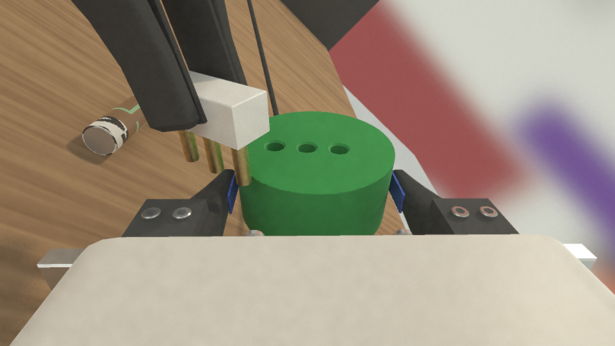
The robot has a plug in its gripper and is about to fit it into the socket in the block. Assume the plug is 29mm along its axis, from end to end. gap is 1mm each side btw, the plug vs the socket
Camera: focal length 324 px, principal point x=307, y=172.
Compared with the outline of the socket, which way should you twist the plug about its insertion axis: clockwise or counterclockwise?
Twist it counterclockwise.
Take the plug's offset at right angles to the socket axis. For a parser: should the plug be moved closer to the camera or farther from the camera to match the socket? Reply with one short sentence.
It should be moved farther from the camera.
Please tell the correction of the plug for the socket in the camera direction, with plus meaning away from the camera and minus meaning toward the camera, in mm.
+12 mm
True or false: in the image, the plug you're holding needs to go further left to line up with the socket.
False
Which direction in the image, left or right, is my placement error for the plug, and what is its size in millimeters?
Left, 32 mm
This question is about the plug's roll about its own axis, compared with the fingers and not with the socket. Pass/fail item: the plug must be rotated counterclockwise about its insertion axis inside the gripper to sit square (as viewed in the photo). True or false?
True
